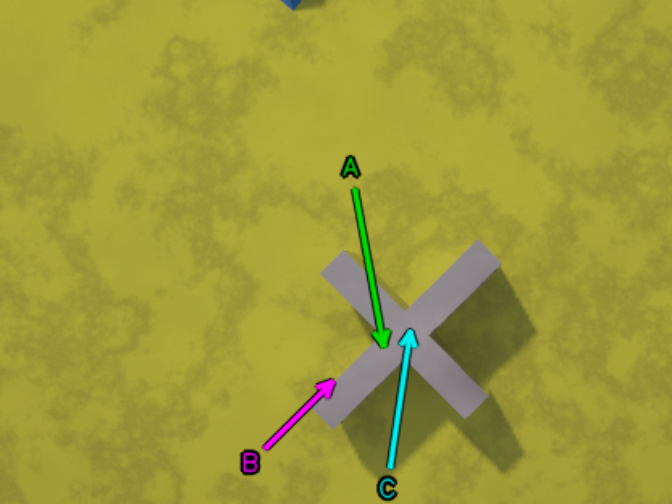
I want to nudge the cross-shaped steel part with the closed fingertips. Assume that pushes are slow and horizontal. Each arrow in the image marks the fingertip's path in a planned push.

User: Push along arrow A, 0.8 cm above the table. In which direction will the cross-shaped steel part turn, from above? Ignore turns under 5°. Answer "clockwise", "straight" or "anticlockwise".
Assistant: anticlockwise
